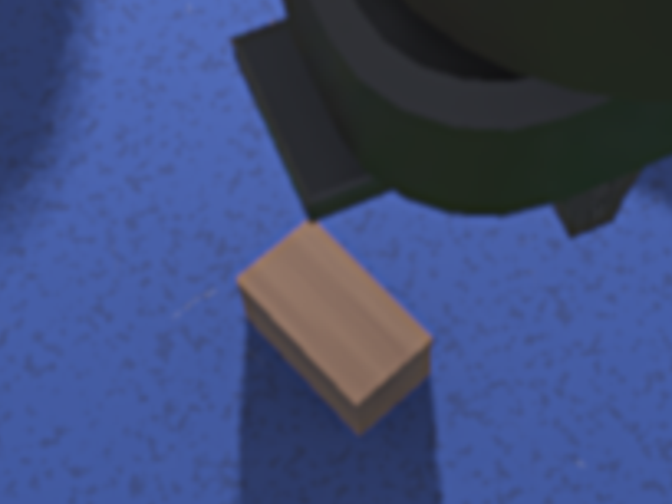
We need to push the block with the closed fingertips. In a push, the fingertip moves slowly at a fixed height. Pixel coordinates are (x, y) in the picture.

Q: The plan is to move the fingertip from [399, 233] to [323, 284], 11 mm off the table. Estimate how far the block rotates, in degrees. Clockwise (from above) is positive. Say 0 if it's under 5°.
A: -27
